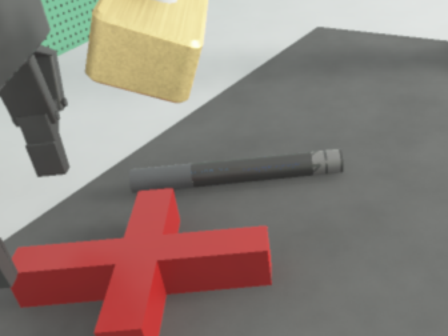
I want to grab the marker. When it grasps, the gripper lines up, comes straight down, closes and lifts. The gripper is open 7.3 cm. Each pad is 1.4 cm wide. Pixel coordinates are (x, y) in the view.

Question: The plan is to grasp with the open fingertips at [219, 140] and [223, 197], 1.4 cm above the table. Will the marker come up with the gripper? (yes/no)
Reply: no
